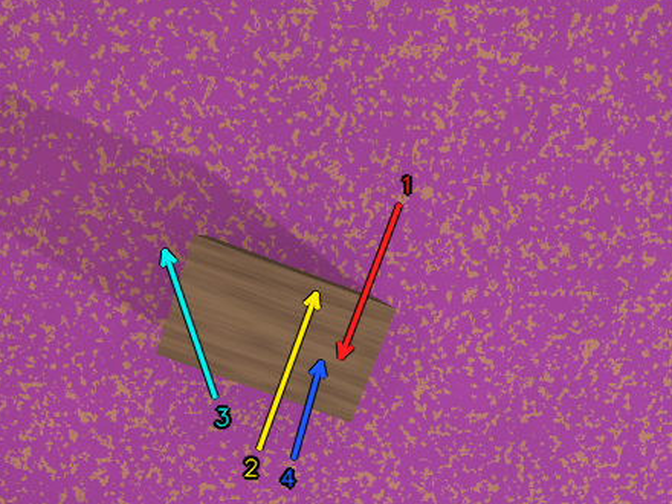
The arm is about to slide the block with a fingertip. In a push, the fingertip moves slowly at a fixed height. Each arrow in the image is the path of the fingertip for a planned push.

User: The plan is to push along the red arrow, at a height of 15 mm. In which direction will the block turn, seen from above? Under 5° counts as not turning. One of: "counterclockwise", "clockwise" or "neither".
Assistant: clockwise
